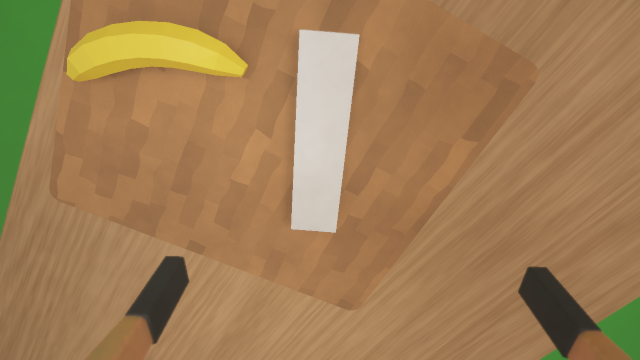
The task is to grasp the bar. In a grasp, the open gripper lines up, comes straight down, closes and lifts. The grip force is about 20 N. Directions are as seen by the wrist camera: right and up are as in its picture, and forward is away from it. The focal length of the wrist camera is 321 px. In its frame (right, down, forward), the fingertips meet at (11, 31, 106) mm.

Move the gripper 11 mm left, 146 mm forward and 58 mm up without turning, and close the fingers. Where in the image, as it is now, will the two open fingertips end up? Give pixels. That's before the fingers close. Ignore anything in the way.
(249, 143) and (389, 146)

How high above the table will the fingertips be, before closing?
7 mm

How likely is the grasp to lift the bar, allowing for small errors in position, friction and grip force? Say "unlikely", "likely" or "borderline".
likely
